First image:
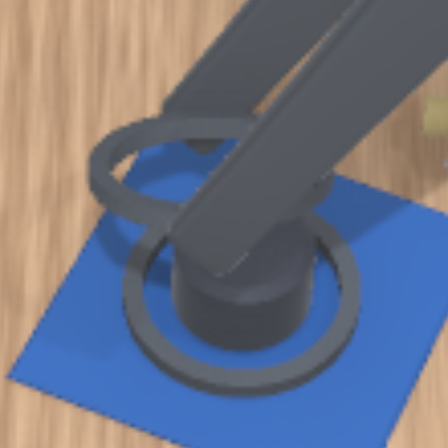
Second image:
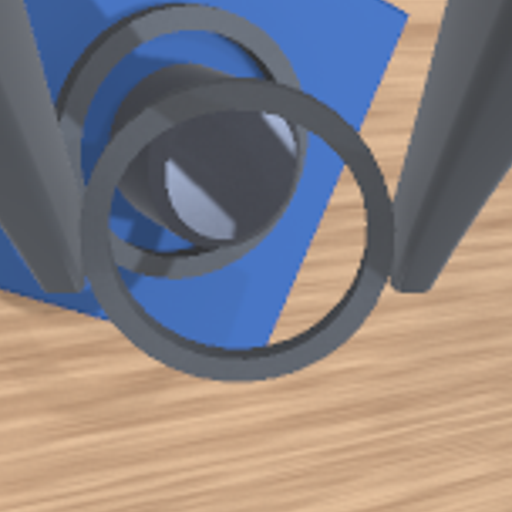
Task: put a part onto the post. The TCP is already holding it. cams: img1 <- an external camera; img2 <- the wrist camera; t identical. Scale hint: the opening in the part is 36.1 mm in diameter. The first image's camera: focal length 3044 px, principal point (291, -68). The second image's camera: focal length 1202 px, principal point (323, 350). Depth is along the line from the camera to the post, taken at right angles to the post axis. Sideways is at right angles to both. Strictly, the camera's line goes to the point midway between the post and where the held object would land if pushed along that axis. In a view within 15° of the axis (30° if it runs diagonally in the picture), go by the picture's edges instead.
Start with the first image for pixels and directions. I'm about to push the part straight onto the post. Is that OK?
No. Tilt the part's back end 3° to the right and 27° toward the viewer, pivoting on its leading end. Shift the part 6 mm to the right and 4 mm toward the viewer. Then guide it straight on.
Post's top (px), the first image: (244, 237)
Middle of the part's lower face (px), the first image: (211, 180)
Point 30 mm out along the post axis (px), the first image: (249, 132)
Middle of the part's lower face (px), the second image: (238, 231)
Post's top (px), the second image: (233, 168)
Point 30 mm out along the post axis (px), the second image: (341, 222)
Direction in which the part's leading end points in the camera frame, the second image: [-0.07, -0.41, 0.91]
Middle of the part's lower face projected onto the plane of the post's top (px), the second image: (204, 211)
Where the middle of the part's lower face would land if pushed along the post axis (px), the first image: (210, 216)
